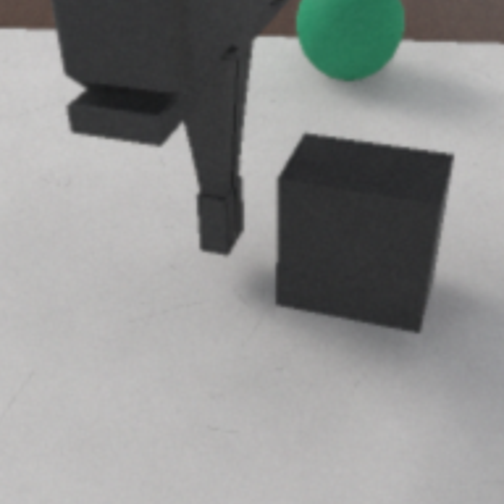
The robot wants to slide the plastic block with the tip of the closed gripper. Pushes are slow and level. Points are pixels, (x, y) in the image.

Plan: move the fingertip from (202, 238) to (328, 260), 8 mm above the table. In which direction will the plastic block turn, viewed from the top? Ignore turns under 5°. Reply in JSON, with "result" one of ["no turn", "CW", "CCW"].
{"result": "no turn"}

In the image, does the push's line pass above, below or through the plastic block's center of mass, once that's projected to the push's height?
Through it

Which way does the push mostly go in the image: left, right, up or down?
right
